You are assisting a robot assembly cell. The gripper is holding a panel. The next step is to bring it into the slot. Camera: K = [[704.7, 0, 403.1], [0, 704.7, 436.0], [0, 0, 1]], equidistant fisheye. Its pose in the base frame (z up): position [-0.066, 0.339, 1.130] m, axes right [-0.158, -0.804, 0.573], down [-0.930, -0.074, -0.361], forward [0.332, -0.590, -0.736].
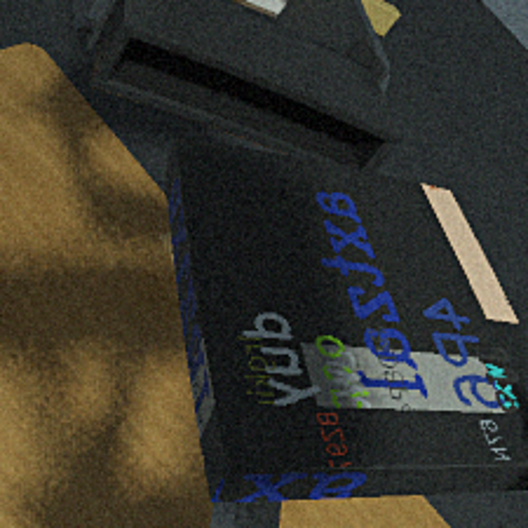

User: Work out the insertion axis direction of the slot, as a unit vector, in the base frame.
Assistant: [0.98, 0.00, -0.17]
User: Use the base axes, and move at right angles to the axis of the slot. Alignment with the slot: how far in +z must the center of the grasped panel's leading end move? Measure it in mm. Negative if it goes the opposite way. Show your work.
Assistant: Move right ≈ -6.9 mm, along [0.11, -0.79, 0.60]
Move away from the camera ≈ -7.1 mm, along [-0.14, -0.61, -0.78]
z: -6.9 × 0.6 + -7.1 × -0.78 = 1.4 mm
So: 1.4
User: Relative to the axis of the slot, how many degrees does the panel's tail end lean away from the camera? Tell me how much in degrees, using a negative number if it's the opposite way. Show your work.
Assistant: If it were straight, the panel would be seen about 41° from end-on
It's seen about 40° from end-on
Its tail end leans 41 - 40 = 1° toward the camera, so its leading end points away from the camera
So: -1
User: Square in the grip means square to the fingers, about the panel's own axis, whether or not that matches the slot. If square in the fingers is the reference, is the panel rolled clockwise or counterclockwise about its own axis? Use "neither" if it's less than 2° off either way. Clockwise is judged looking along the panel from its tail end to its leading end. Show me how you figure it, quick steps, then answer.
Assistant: Across its leading end, its midline runs from [169, 154] to [440, 203]
Square in the fingers, that would run from [169, 215] to [459, 149]
So it's rolled about 29° clockwise
So: Clockwise
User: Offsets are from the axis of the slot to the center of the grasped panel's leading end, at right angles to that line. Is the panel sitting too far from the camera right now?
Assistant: Yes
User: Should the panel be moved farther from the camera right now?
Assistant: No
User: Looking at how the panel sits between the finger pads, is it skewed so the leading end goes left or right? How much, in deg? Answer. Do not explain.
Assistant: Left, 19°
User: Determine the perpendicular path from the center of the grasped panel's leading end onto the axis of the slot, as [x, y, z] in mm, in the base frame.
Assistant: [0.2, 9.7, 1.4]
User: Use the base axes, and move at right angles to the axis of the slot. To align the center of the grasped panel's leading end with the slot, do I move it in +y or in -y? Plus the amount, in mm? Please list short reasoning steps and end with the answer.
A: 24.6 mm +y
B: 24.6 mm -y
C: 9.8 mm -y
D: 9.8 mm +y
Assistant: Move right ≈ -6.9 mm, along [0.11, -0.79, 0.60]
Move away from the camera ≈ -7.1 mm, along [-0.14, -0.61, -0.78]
y: -6.9 × -0.79 + -7.1 × -0.61 = 9.8 mm
So: D
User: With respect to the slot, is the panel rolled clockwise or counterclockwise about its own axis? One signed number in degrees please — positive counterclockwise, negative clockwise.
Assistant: 11
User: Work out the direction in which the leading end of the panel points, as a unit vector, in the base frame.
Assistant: [0.98, 0.02, -0.21]
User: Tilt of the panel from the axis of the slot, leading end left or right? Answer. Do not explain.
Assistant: Left
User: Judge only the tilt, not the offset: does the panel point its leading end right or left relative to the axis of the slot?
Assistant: Left
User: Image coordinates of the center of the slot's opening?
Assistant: [256, 110]
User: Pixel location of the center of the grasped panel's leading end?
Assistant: [316, 178]
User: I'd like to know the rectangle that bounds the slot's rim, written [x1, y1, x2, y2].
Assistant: [109, 39, 386, 173]
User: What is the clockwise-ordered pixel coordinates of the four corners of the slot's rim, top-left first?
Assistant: [130, 39], [386, 143], [360, 173], [109, 80]
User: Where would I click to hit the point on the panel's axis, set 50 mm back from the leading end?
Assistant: [406, 433]
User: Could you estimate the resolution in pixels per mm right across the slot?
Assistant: 5.9
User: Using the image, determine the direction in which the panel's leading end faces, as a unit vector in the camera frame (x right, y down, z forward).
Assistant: [-0.29, -0.83, 0.47]
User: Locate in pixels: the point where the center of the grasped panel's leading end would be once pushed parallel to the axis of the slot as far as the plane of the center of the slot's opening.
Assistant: [303, 131]
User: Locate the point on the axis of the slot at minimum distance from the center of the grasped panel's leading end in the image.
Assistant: [266, 156]
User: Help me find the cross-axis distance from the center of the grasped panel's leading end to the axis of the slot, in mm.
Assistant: 9.8 mm
